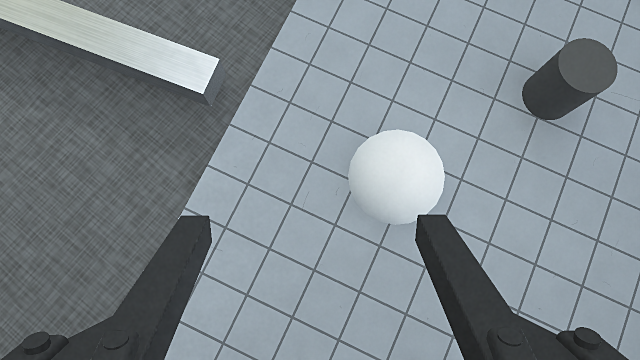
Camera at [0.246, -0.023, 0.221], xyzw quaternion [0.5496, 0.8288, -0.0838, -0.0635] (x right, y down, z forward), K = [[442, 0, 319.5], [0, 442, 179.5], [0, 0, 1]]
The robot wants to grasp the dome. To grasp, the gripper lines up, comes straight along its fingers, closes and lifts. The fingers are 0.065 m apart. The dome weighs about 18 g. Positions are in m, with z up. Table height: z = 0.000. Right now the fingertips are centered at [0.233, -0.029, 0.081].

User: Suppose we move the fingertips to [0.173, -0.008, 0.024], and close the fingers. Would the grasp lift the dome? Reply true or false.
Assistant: false

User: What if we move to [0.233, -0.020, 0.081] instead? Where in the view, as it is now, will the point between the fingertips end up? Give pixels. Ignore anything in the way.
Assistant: [339, 239]

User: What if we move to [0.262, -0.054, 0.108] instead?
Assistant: [175, 285]

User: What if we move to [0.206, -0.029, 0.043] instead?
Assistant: [339, 177]

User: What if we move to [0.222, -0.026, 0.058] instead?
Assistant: [332, 210]

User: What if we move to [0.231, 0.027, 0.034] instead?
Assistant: [440, 286]

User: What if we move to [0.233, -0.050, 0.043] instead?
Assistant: [265, 218]

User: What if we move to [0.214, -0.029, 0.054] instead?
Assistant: [333, 189]

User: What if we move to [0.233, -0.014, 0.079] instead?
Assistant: [357, 248]
